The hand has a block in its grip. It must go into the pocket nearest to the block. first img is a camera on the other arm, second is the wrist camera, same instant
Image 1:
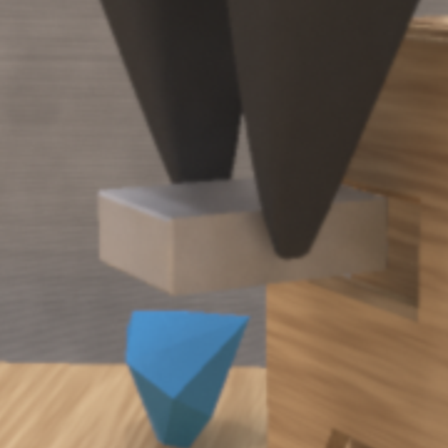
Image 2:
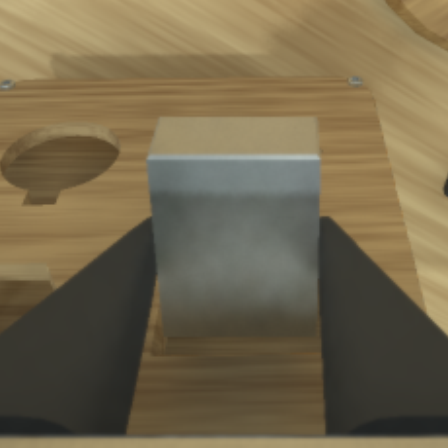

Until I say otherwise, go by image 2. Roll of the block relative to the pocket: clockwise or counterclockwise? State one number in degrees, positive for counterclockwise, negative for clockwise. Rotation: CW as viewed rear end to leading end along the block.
-1
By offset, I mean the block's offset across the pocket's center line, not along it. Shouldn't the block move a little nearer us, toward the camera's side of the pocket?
No
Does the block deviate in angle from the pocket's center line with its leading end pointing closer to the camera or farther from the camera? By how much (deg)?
0°
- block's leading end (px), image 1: [345, 219]
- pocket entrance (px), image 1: [360, 242]
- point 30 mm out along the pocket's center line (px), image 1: [228, 257]
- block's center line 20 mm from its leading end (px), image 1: [256, 228]
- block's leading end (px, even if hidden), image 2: [242, 312]
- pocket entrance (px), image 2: [251, 308]
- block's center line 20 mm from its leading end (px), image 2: [239, 241]
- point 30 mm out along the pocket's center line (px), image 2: [248, 203]
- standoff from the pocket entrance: 4.7 mm
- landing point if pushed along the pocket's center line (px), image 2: [242, 328]
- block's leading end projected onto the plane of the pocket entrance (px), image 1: [365, 217]
